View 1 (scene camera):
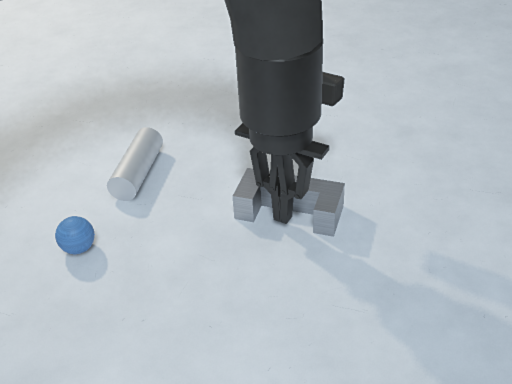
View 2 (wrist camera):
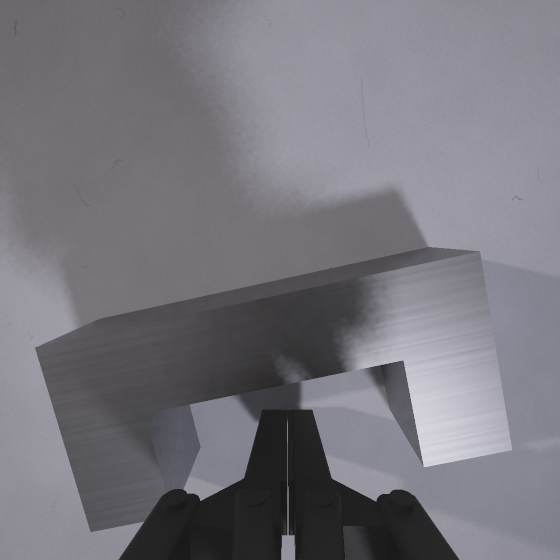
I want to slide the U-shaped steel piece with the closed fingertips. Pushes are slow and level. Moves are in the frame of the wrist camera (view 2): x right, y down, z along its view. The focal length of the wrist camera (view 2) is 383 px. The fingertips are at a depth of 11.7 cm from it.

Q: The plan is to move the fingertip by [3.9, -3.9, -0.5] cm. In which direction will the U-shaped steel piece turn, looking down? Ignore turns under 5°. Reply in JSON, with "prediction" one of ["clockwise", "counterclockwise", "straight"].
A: {"prediction": "counterclockwise"}

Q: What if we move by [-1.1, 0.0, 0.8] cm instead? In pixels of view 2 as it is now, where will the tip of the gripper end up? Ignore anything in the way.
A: [253, 420]

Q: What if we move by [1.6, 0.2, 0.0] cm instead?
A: [339, 437]
